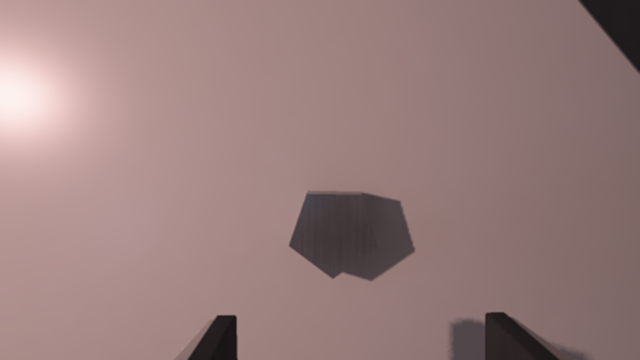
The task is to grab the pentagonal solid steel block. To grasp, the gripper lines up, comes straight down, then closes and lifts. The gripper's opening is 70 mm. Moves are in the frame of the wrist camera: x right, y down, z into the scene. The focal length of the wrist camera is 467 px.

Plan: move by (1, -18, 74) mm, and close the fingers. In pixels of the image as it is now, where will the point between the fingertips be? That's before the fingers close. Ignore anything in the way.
(348, 249)

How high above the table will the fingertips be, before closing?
5 mm

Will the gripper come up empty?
No
